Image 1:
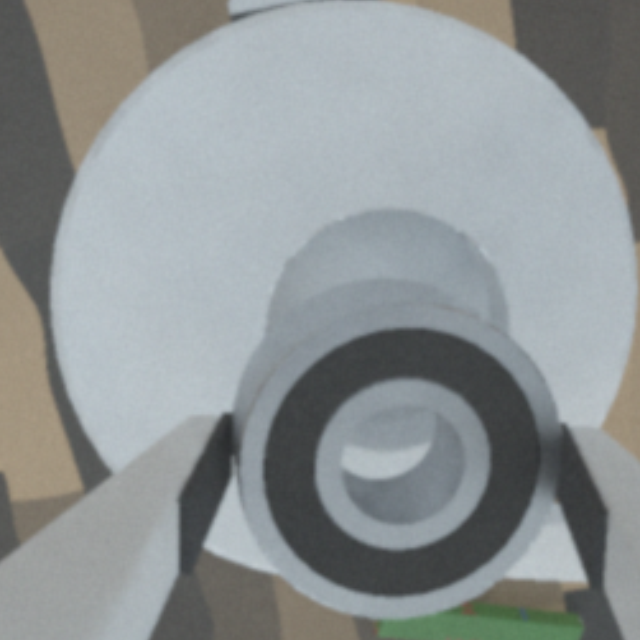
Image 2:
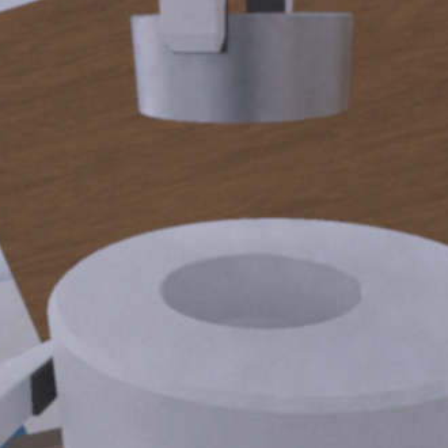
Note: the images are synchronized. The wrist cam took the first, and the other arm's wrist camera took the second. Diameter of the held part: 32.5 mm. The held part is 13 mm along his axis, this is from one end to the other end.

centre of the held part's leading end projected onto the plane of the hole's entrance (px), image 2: (243, 273)
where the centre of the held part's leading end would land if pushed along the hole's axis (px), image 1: (355, 364)
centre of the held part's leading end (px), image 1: (380, 425)
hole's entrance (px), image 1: (388, 332)
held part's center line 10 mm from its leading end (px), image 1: (397, 455)
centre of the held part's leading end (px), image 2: (244, 106)
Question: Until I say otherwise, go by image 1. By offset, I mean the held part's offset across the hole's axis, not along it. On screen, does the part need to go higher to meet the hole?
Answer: Yes
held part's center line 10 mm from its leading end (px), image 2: (242, 37)
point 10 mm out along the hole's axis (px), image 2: (262, 226)
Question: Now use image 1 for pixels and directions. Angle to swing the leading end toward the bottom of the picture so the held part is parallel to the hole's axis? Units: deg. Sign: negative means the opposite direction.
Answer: 1
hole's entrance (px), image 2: (261, 284)
